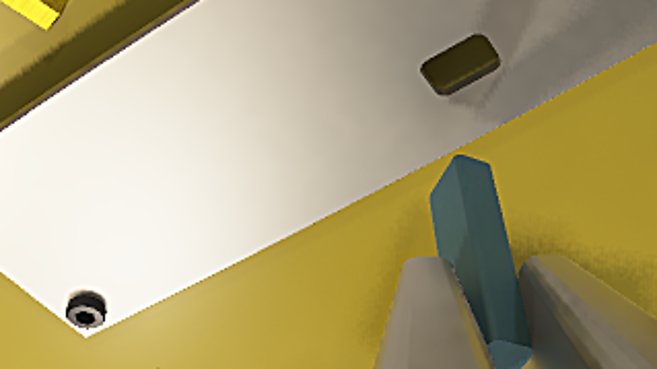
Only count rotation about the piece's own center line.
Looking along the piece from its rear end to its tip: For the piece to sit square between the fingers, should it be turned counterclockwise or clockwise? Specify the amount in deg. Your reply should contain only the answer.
Counterclockwise, 23°
